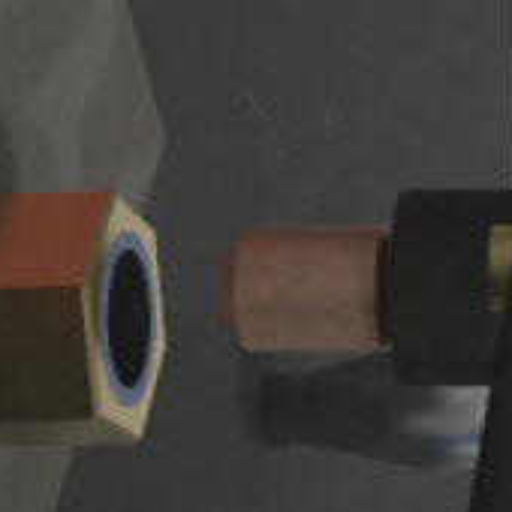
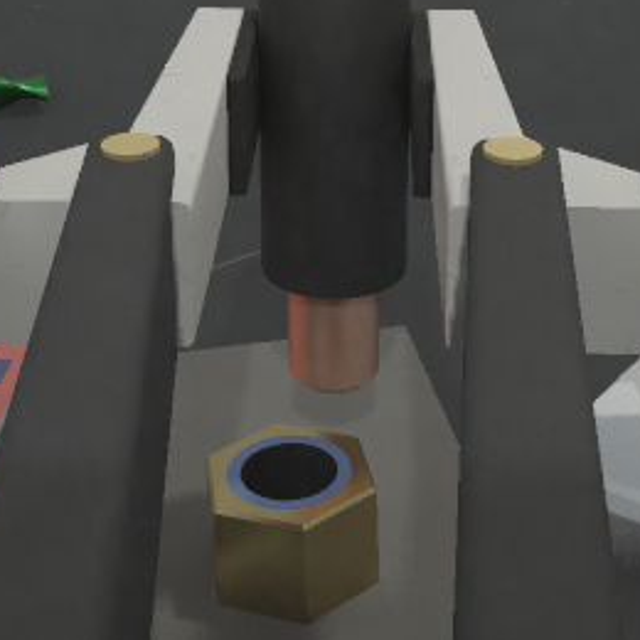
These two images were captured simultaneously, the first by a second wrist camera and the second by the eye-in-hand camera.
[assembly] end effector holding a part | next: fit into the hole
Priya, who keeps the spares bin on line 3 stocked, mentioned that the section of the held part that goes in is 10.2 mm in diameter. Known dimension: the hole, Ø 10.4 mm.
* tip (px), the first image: (231, 287)
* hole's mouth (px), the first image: (129, 318)
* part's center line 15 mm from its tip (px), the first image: (416, 287)
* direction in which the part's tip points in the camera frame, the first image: [-1.00, 0.00, 0.00]
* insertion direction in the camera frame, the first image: [-1.00, 0.03, 0.02]
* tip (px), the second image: (334, 377)
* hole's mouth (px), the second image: (289, 471)
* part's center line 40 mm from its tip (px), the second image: (334, 39)
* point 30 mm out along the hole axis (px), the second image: (276, 212)
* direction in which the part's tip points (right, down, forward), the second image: [0.00, 0.96, 0.28]
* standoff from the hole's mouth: 4.7 mm
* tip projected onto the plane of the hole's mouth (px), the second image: (335, 413)
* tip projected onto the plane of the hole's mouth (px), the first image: (173, 289)
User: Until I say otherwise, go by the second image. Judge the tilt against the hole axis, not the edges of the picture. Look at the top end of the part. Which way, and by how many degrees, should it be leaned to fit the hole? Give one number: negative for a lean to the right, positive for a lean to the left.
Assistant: +2°
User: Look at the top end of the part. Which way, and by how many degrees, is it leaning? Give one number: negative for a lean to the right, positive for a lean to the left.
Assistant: -2°
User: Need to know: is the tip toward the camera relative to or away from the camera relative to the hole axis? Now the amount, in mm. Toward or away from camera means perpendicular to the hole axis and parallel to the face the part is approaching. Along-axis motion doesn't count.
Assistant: away, 10.5 mm
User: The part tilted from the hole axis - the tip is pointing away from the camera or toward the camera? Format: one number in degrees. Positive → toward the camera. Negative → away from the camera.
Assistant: 0
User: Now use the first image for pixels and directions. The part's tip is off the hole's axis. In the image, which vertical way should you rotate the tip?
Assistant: Down
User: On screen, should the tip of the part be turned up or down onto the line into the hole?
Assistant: down
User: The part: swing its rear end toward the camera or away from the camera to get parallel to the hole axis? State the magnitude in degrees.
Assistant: toward, 1°
